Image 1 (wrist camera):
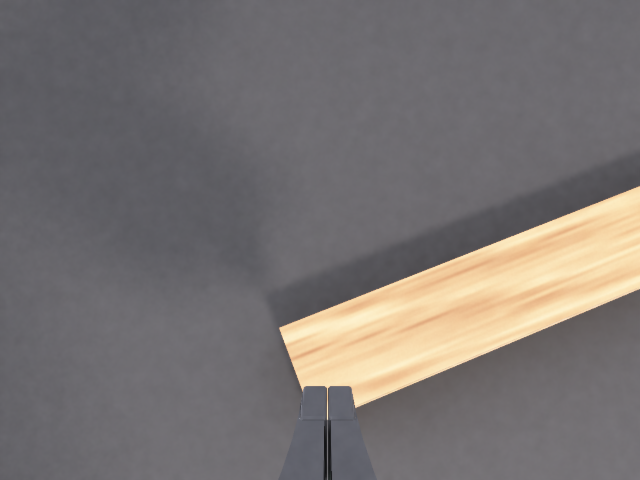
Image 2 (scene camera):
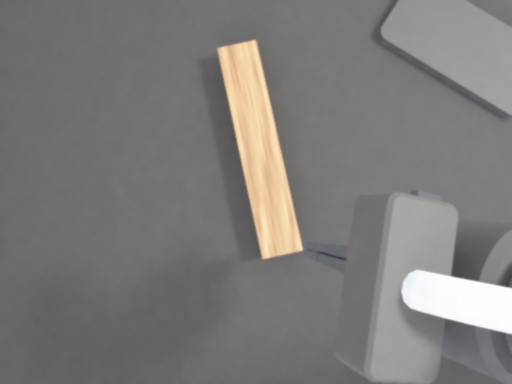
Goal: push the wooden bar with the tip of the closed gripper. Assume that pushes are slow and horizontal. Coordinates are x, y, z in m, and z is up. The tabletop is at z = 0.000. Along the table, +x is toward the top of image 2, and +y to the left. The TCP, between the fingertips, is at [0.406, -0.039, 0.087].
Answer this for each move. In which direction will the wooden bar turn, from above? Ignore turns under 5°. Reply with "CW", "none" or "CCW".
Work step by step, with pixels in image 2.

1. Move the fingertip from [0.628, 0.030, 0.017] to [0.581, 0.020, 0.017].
Center of mass: [259, 149]
Path: [230, 15] to [240, 62]
The line of the push goes through the center of mass.
That leaves almost no lever to turn it.
Answer: none
